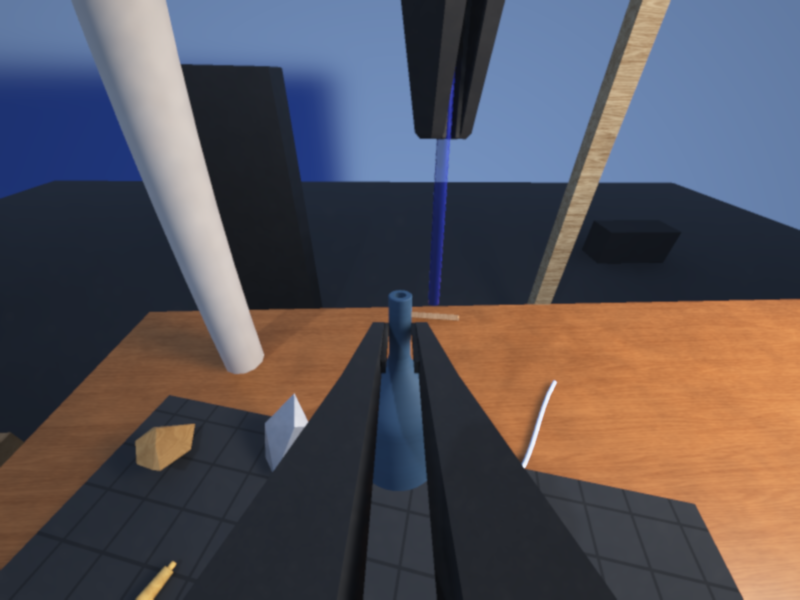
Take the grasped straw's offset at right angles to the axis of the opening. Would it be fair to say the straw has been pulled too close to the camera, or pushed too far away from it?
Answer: pulled
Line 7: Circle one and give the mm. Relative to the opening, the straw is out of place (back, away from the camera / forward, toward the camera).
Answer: Forward, toward the camera, 11 mm
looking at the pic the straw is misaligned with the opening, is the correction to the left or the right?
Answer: to the left
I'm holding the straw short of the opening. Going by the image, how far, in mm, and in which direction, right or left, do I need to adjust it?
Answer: 13 mm, left
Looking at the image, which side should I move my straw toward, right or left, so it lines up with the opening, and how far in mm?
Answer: Left, 13 mm
